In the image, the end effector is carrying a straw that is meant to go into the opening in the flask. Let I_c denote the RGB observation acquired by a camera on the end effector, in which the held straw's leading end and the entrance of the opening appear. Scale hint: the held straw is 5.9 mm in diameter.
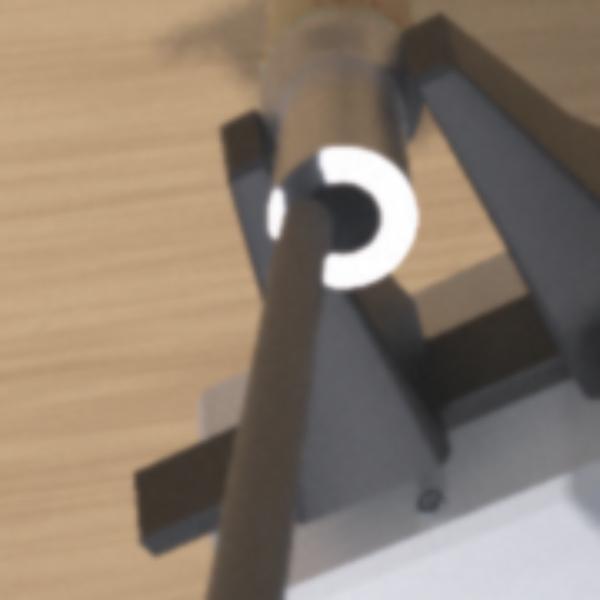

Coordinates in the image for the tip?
(306, 224)

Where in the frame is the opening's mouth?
(342, 218)

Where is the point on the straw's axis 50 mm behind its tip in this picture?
(265, 477)

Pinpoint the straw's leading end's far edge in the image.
(305, 249)

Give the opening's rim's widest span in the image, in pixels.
84 px

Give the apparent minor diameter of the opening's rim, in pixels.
78 px

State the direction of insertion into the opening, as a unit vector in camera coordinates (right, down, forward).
[-0.01, -0.59, 0.81]

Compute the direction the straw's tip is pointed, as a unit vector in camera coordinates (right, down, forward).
[0.04, -0.59, 0.81]

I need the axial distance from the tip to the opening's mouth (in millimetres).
2 mm

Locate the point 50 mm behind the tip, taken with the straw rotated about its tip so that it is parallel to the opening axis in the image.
(296, 476)

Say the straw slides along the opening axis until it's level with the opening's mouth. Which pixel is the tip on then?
(306, 216)

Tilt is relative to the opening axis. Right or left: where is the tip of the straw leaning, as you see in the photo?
right

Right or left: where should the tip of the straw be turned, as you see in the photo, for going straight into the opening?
left

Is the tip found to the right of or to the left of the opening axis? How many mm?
Left, 4 mm

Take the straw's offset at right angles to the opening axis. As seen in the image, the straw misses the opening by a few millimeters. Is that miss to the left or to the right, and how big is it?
To the left, 4 mm

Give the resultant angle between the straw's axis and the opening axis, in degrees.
3°
